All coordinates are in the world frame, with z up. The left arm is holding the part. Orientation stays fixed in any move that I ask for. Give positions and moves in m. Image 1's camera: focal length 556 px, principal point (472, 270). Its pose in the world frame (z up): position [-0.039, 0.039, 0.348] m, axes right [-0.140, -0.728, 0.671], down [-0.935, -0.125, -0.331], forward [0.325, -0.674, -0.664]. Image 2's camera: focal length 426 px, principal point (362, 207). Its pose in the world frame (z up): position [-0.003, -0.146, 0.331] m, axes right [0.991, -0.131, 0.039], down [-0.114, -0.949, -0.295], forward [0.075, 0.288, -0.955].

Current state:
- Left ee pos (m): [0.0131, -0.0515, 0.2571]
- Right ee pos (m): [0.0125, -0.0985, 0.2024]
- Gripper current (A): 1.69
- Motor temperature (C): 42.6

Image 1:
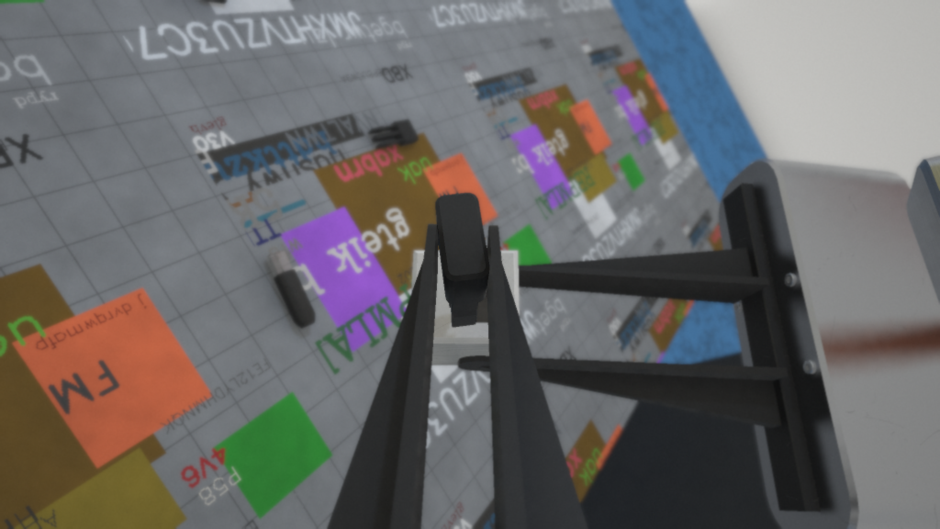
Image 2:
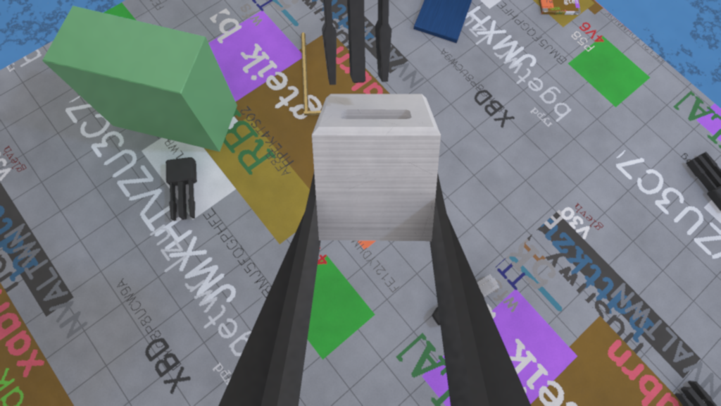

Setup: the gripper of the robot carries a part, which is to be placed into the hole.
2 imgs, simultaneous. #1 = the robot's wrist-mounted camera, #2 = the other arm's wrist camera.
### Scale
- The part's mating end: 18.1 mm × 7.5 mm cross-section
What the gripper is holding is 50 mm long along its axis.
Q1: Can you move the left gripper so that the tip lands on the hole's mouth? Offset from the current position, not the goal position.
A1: [0.0037, -0.0107, -0.0012]
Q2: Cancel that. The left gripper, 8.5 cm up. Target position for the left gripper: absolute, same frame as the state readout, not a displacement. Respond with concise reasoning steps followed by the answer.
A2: Now at [0.0131, -0.0515, 0.2571]
Move by [0.0000, 0.0000, 0.0850]
x: 0.0131 + 0.0000 = 0.0131
y: -0.0515 + 0.0000 = -0.0515
z: 0.2571 + 0.0850 = 0.3421
Answer: [0.0131, -0.0515, 0.3421]
